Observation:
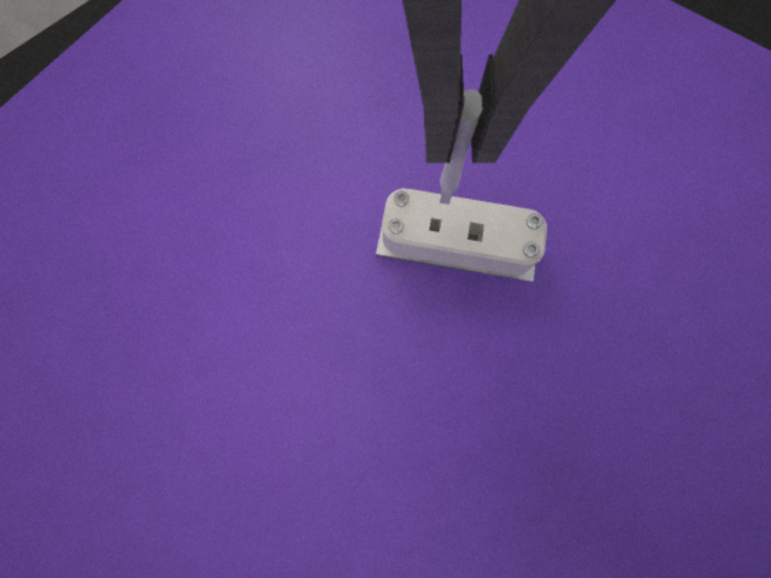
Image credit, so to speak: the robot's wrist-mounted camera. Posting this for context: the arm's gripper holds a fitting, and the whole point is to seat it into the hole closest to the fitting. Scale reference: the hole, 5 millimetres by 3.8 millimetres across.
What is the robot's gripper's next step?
Move the fitting 0.9 mm left and 0.8 mm to the near side. Then guide it straight in.
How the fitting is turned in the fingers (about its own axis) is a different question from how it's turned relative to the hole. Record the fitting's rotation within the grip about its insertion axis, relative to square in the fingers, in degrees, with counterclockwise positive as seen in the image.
-11°
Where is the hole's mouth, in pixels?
(435, 224)
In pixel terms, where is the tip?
(445, 197)
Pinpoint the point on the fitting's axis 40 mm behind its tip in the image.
(467, 115)
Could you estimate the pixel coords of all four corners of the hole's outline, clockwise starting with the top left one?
(431, 217), (441, 219), (439, 232), (429, 230)
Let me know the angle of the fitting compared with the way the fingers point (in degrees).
0 deg
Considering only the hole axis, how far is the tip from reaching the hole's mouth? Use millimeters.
20.3 mm
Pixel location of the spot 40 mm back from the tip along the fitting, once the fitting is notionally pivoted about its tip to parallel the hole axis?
(469, 115)
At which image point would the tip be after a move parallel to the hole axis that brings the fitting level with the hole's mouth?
(438, 223)
